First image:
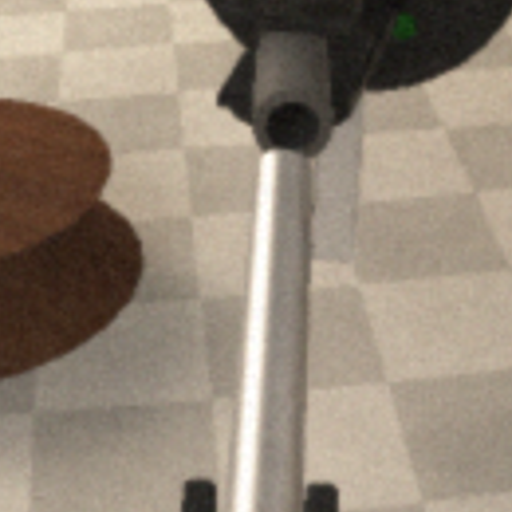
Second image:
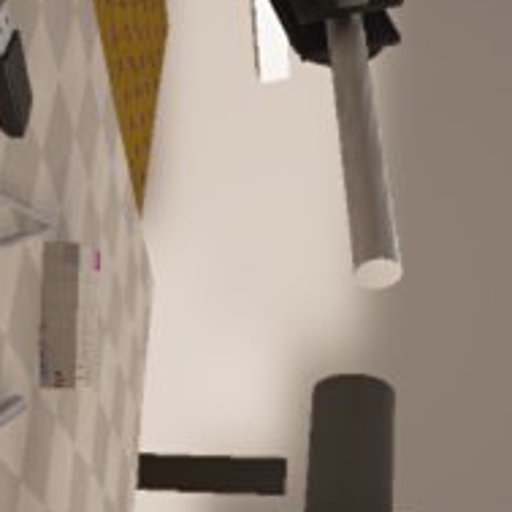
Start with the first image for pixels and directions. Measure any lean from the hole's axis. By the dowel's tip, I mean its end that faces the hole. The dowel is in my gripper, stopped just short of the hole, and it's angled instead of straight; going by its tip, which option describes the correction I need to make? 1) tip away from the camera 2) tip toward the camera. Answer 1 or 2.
1
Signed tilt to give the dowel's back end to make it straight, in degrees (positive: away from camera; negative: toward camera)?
-7°
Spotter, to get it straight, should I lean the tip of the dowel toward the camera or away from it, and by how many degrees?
Away from the camera, 7°
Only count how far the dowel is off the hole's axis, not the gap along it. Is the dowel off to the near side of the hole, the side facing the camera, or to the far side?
near
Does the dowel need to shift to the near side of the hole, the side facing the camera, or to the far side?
far
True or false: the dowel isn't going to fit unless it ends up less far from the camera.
False
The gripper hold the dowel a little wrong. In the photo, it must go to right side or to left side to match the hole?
Right side
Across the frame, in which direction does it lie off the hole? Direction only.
left
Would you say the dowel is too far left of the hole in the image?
Yes
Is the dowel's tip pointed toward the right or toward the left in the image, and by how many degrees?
Toward the right, 2°
